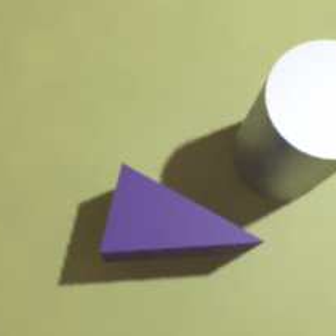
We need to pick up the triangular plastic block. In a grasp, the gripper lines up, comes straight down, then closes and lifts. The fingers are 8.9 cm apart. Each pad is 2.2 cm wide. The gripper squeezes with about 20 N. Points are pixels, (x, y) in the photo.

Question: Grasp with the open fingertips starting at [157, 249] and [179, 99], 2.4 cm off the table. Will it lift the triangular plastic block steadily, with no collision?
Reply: No
